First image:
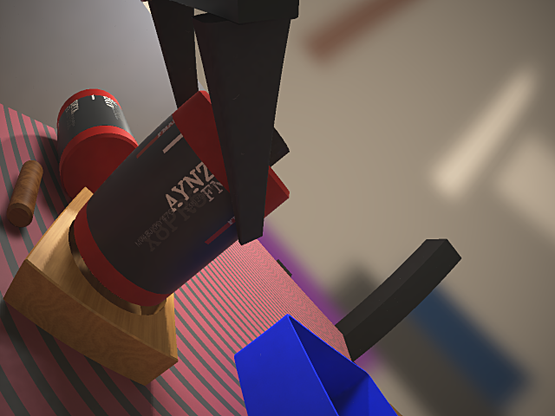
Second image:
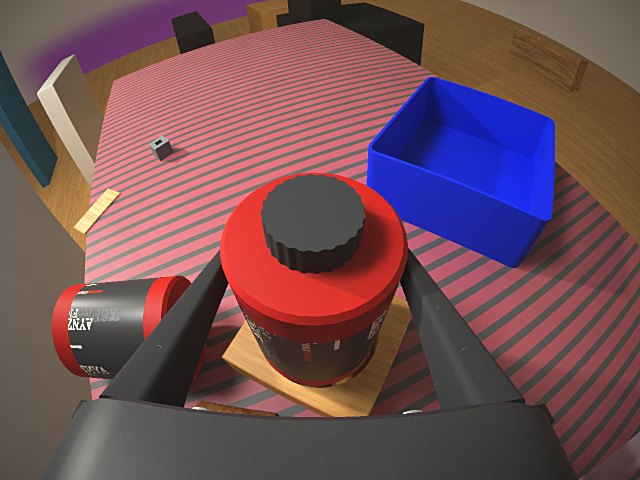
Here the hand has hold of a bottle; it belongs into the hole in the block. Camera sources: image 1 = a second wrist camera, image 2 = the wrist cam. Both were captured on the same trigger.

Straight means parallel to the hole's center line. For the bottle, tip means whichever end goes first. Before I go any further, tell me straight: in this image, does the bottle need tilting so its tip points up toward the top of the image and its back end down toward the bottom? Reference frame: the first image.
No
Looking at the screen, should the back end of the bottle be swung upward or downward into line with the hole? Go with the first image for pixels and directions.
upward
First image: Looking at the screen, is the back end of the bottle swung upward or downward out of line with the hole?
downward
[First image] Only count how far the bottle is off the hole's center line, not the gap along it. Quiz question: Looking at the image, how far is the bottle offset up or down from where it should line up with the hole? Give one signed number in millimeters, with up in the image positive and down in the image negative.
+1.8 mm
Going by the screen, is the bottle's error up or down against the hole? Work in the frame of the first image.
The error is up on the screen.
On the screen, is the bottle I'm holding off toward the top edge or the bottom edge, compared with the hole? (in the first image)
top
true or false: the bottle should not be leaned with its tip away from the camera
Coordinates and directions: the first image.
true
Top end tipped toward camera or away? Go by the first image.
toward
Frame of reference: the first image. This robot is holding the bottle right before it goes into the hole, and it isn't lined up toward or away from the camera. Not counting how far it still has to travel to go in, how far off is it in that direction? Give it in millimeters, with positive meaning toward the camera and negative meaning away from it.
-0.9 mm
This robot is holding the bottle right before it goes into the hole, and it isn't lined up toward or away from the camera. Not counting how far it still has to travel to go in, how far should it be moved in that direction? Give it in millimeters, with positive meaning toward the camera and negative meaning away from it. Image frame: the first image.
+0.9 mm
